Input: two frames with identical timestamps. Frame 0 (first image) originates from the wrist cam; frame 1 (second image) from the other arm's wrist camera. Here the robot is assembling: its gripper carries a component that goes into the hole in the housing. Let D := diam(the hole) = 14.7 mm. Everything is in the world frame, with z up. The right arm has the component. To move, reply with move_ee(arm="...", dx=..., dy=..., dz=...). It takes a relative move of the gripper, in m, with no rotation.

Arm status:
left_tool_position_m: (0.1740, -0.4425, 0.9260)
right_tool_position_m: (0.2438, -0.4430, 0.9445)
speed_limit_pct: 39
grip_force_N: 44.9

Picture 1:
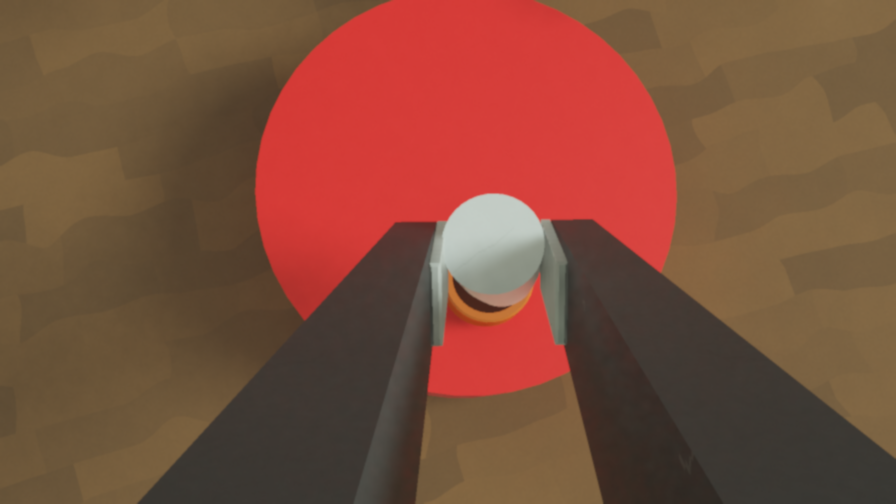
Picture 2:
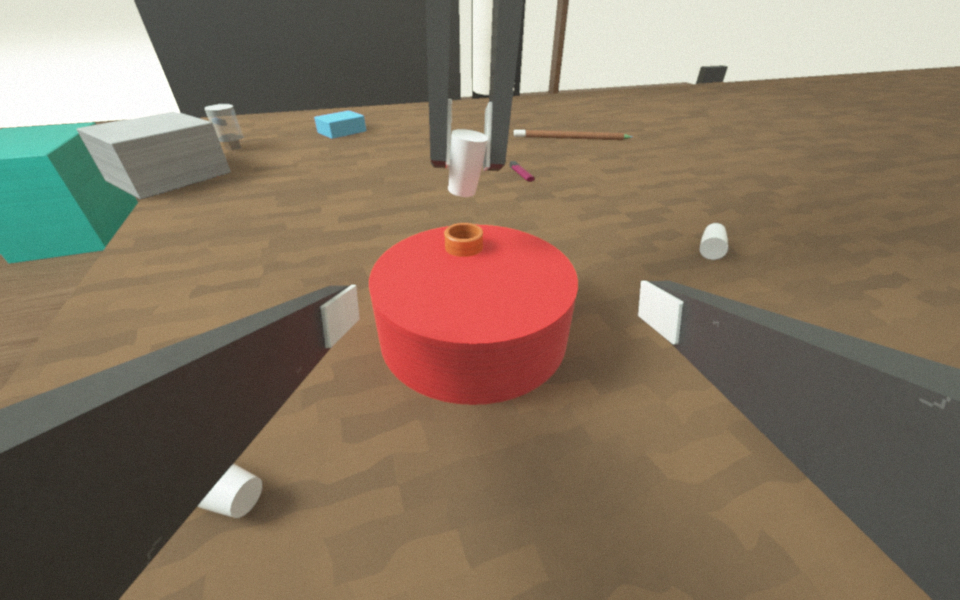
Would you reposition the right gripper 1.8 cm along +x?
move_ee(arm="right", dx=0.0180, dy=0.0000, dz=0.0000)
